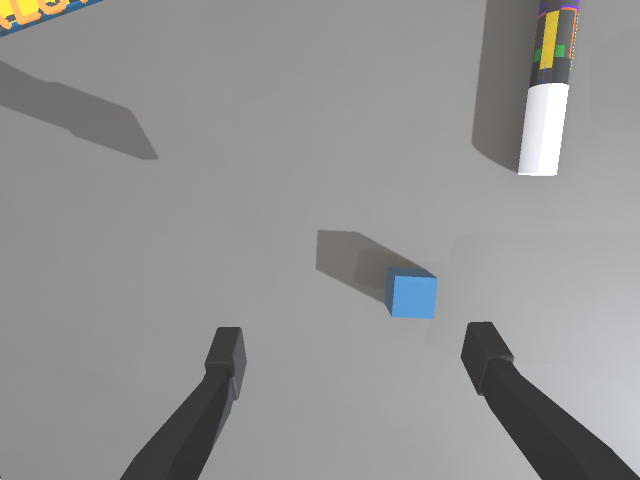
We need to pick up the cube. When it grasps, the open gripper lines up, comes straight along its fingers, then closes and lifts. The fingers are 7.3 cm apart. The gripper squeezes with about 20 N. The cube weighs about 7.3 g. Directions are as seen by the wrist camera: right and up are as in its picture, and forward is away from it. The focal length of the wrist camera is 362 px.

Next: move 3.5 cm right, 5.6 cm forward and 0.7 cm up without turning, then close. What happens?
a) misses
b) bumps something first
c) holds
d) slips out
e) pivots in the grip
c

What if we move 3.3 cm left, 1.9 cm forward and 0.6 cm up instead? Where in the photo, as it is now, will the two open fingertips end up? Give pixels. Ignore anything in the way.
(168, 315) and (357, 311)

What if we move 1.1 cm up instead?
(244, 310) and (463, 306)

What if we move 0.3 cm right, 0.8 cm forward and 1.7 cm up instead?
(256, 290) and (462, 285)

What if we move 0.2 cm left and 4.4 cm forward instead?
(259, 317) and (419, 313)

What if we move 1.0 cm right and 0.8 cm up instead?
(276, 322) and (494, 317)

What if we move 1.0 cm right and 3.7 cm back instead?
(256, 391) and (573, 385)

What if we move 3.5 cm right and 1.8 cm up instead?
(349, 291) and (568, 287)

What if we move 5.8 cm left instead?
(71, 344) and (289, 340)
